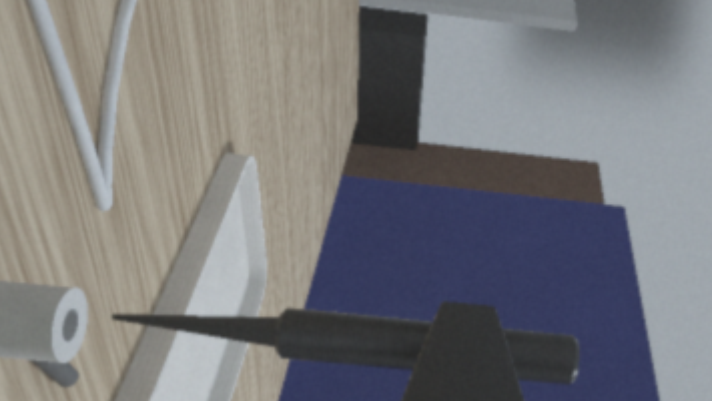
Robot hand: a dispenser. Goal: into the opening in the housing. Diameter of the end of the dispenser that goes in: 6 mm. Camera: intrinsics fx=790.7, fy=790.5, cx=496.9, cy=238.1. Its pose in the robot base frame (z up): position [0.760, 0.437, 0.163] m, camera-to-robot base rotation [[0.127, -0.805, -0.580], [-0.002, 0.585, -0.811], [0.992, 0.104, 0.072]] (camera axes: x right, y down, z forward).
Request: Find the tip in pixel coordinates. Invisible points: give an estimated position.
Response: (112, 316)

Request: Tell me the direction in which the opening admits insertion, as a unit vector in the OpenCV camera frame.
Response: [-0.99, -0.10, -0.07]

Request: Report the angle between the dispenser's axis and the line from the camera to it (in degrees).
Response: 69°

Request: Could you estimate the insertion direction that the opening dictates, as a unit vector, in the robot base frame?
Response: [0.00, 0.00, -1.00]

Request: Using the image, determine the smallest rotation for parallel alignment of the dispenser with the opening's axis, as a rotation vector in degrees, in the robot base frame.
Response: [0, 0, 0]

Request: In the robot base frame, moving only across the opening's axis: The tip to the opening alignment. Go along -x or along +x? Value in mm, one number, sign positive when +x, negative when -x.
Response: -3

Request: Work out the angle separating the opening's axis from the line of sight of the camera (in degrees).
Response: 67°

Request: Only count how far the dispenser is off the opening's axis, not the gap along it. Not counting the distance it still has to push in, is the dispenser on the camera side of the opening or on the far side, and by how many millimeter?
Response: On the camera side, 2 mm.

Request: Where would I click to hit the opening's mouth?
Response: (70, 325)

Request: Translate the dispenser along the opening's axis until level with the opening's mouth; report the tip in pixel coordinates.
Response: (68, 312)

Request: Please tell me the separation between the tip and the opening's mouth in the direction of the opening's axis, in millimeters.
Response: 8 mm

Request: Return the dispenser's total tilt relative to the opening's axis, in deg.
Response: 0°
